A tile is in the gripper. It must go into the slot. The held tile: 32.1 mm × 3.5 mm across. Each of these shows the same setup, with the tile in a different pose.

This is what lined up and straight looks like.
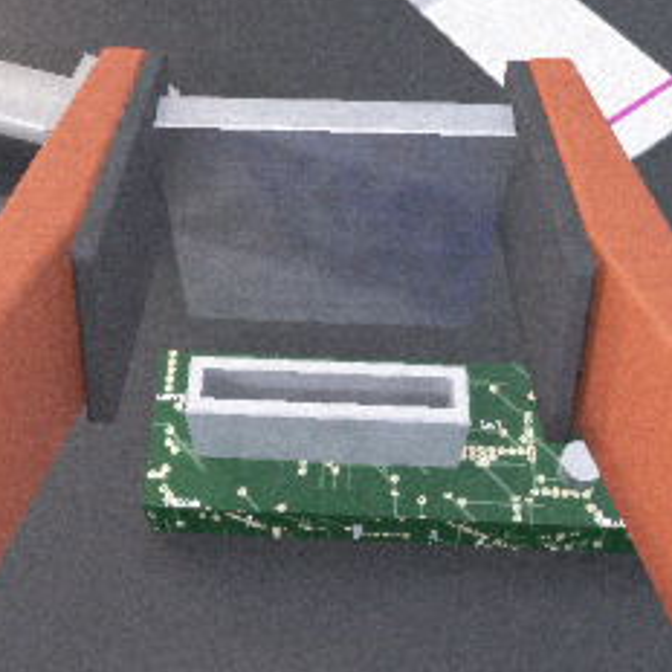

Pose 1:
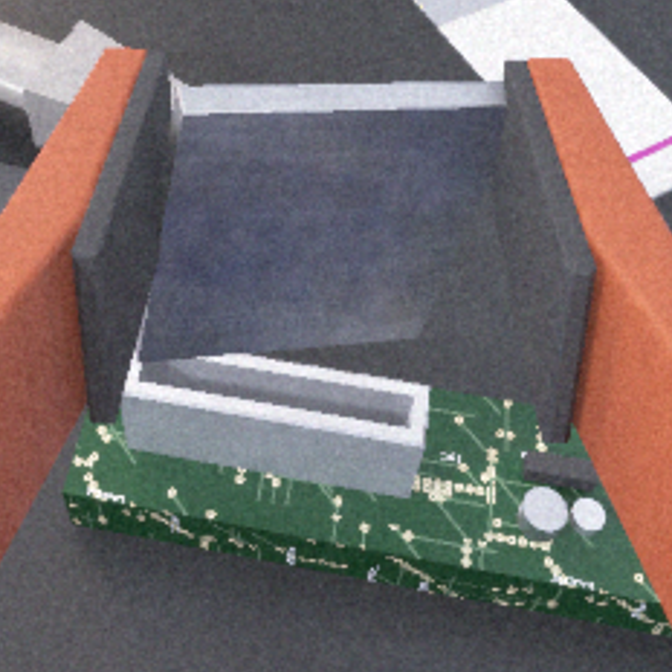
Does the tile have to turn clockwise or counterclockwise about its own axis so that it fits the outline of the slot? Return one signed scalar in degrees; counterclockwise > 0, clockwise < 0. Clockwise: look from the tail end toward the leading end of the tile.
-22

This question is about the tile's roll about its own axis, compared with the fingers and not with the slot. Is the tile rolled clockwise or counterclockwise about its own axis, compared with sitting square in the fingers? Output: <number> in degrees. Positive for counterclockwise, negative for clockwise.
+17

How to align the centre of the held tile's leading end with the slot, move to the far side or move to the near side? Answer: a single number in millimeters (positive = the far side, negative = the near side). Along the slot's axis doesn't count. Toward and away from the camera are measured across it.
0

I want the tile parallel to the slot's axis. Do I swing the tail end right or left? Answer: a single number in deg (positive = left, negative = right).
+9

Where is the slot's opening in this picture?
(275, 388)

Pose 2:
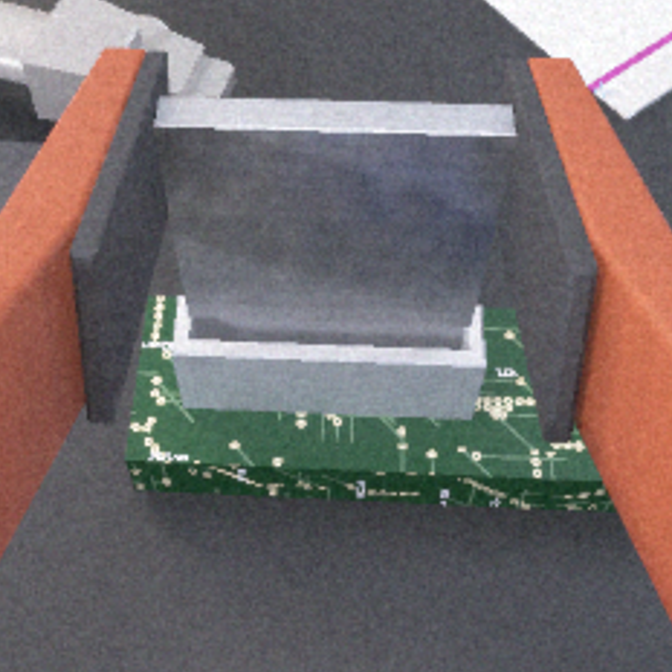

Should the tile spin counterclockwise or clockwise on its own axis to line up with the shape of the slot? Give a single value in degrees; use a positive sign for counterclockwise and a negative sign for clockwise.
0

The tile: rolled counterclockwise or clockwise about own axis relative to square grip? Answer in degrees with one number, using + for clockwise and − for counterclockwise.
0

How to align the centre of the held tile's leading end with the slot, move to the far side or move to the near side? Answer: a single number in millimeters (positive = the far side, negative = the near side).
0

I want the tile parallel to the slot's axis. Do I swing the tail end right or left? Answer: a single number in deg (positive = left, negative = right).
0

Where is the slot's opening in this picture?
(328, 328)

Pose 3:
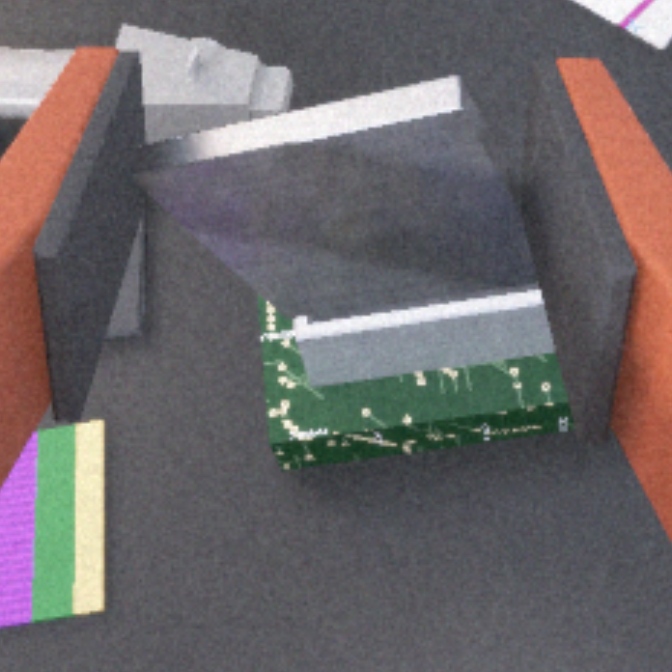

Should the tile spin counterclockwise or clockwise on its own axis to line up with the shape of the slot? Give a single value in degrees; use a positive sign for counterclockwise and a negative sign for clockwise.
+8

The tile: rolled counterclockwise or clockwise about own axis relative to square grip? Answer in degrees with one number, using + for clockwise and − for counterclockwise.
-1

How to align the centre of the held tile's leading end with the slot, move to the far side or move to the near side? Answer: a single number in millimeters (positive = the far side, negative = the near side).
+7

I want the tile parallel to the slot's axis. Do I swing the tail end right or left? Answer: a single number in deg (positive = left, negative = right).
-15

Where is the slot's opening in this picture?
(431, 290)

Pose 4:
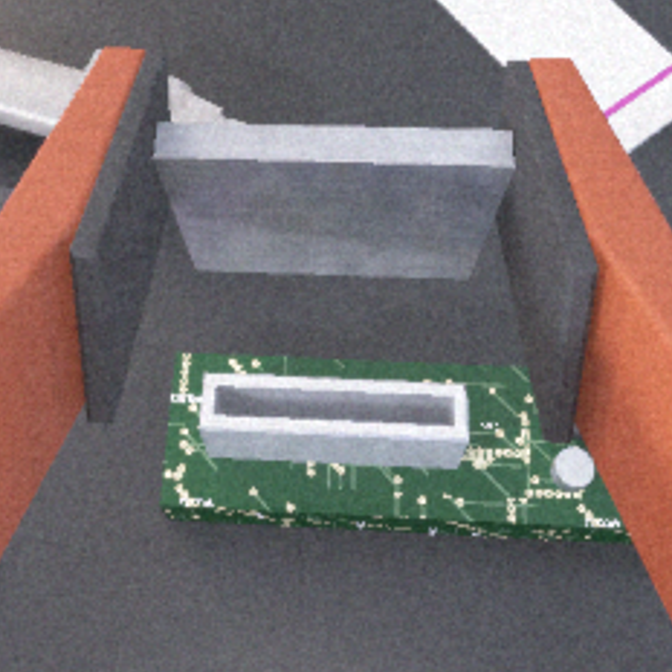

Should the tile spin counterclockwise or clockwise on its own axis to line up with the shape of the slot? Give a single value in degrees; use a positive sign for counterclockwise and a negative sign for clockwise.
0

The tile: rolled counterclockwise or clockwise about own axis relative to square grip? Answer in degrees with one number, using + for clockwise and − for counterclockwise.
0

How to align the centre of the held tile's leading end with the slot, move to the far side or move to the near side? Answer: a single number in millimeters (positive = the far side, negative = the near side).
-9

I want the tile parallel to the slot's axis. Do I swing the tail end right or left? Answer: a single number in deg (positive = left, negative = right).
0

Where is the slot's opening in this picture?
(333, 405)

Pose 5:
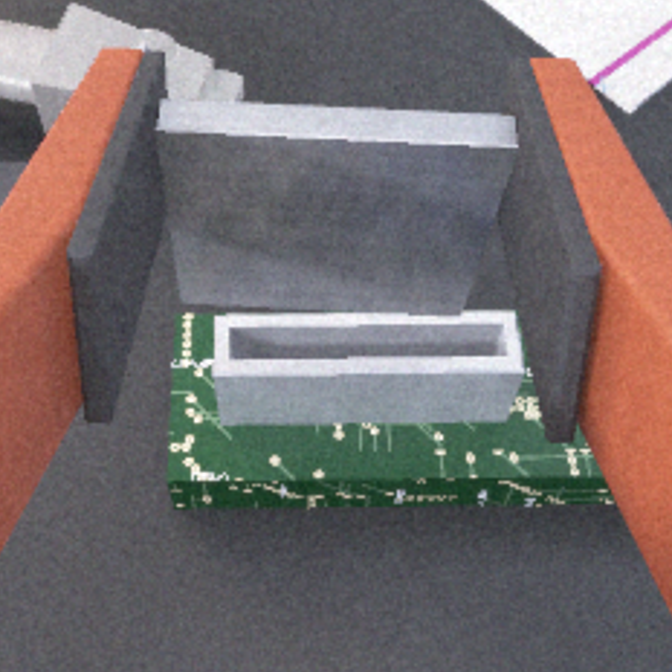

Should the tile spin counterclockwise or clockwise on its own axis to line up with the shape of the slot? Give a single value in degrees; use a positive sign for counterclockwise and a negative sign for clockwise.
+3

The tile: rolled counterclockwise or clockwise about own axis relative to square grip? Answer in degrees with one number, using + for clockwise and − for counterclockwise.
0

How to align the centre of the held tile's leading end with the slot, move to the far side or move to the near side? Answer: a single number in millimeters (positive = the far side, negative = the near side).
-2

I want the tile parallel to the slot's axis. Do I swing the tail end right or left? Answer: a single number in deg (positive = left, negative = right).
+2

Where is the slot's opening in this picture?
(367, 341)

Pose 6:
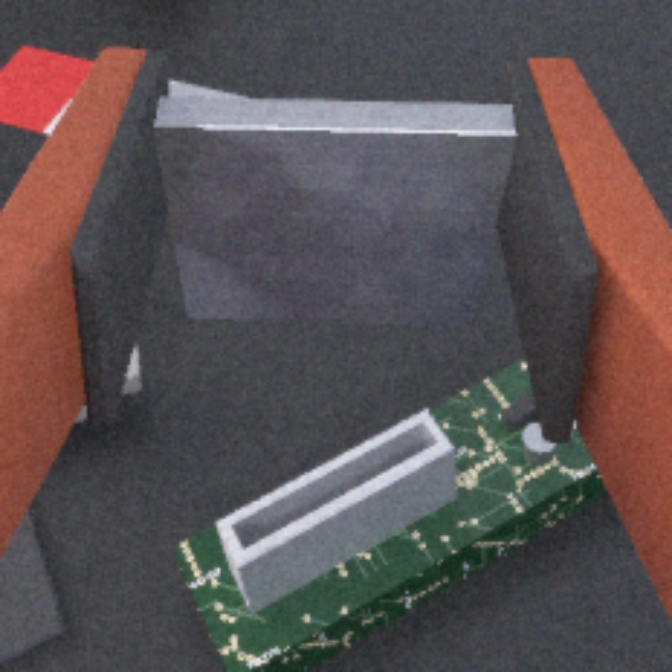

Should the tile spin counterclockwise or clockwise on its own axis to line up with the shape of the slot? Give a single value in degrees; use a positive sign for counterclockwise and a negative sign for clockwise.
+30

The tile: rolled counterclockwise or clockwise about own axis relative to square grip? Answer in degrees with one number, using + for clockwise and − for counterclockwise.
0

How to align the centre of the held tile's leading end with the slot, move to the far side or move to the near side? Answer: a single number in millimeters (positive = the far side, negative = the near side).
+6

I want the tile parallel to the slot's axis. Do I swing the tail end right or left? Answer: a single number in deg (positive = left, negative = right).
+4

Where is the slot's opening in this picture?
(336, 483)

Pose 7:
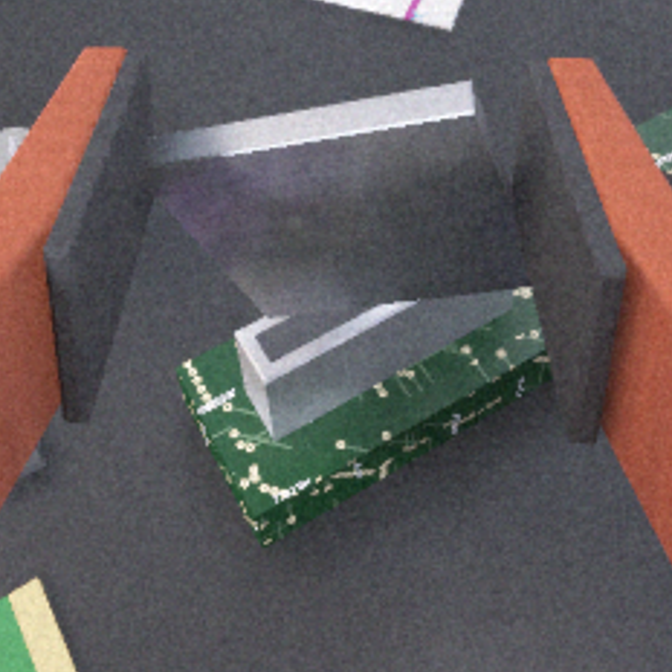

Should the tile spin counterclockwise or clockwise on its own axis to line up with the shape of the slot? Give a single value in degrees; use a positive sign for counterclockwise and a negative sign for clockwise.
+32

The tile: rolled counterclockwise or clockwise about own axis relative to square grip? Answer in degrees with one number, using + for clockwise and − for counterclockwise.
-1

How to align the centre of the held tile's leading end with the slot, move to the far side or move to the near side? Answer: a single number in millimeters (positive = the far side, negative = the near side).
+4

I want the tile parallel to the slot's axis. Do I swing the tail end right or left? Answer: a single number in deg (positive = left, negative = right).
-15

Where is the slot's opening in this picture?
(380, 286)
